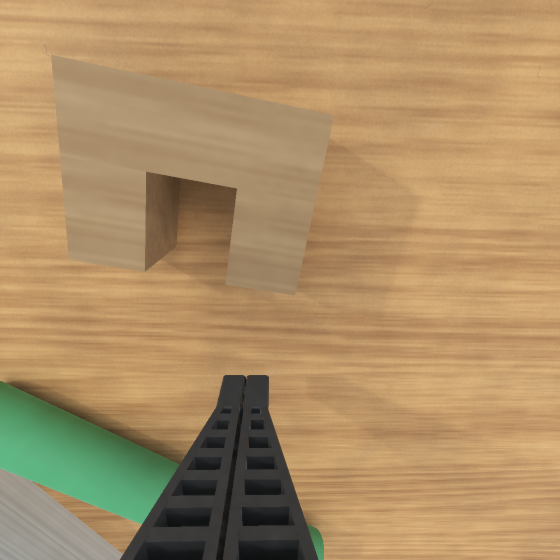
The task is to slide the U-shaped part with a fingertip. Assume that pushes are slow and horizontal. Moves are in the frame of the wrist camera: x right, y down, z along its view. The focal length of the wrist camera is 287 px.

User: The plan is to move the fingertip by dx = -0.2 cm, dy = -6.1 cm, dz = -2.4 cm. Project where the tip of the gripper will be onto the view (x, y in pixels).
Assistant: (232, 227)

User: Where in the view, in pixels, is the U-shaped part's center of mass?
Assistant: (204, 180)

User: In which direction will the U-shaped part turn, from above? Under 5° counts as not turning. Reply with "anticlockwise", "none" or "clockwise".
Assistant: anticlockwise

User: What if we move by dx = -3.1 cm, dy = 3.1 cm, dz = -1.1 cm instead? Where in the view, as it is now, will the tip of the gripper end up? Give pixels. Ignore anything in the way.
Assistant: (160, 480)
